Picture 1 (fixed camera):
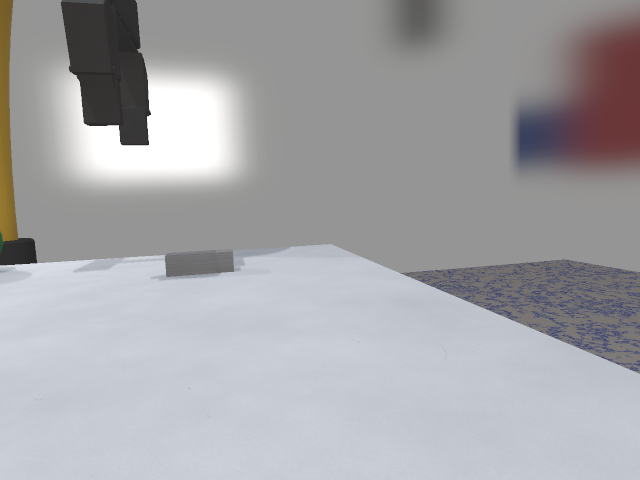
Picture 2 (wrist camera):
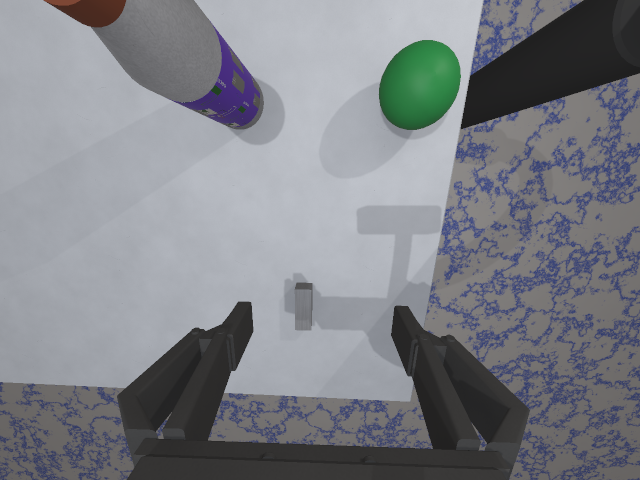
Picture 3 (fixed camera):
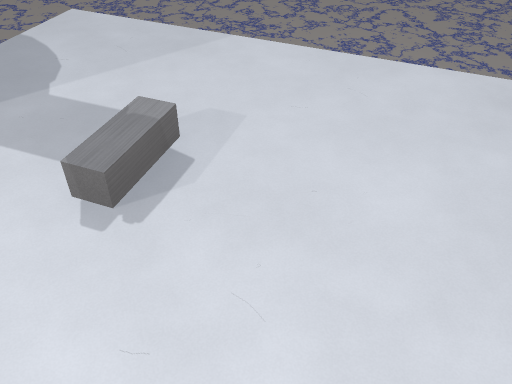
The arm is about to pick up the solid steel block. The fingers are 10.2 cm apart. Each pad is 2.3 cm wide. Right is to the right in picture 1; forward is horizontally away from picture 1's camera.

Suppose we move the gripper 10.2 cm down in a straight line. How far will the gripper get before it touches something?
All the way
